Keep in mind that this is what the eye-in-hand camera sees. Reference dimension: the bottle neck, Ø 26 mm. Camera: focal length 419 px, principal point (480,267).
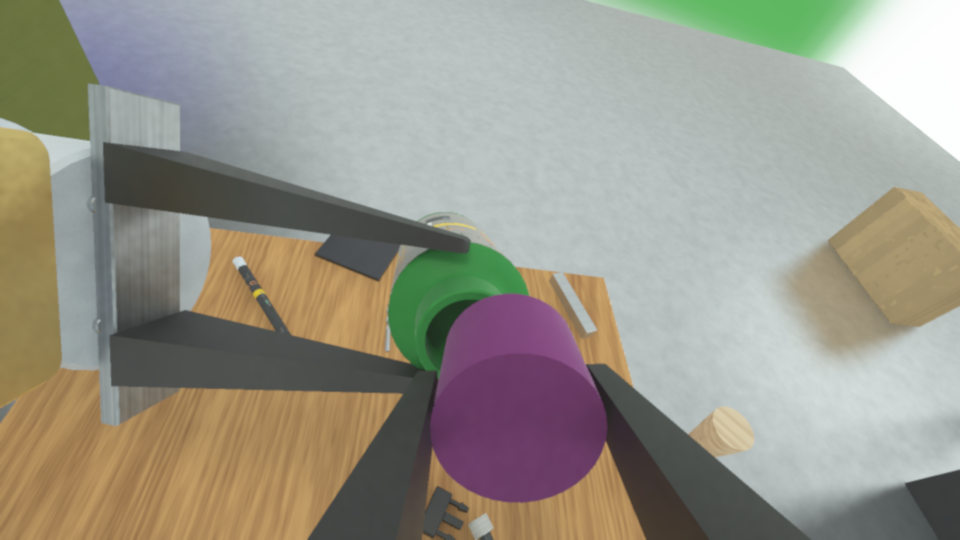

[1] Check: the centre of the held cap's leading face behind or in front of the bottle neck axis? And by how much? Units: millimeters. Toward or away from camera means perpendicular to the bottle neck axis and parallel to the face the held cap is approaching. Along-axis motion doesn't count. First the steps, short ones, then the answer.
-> Leading end at (509,353), bottle neck at (468,340)
Gap along the axis ≈ 5.2 mm
Pushed straight on, it lands at (505,344)
Its miss has a component of 17.0 px away from the viewer
Scale that way ≈ 3.67 px/mm
Offset = 17.0 / 3.67 = 4.6 mm
Final answer: 4.6 mm behind

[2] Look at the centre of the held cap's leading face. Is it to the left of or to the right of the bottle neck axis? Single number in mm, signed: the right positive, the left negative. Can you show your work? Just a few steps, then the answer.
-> Leading end at (509,353), bottle neck at (468,340)
Gap along the axis ≈ 5.2 mm
Pushed straight on, it lands at (505,344)
Its miss has a component of 33.0 px to the right
Scale that way ≈ 4.03 px/mm
Offset = 33.0 / 4.03 = 8.2 mm
Final answer: 8.2

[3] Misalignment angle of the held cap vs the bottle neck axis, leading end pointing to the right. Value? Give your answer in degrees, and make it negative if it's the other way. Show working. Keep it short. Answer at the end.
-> Leading end at (509,353)
20 mm back along its center line: (515,403)
If it were straight, that would be at (531,399)
The difference has a component of 16.8 px to the left
At about 5.19 px/mm, that's 16.8 / 5.19 = 3.2 mm
Its tail end leans asin(3.2 / 20) = 9° that way, so its leading end points to the right
Final answer: 9
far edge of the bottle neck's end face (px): (484,382)
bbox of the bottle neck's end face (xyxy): [417, 292, 517, 385]
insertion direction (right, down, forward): [-0.14, -0.25, 0.96]
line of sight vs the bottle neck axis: 25 degrees
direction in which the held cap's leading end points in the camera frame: [0.01, -0.29, 0.96]
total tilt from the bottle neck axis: 9 degrees
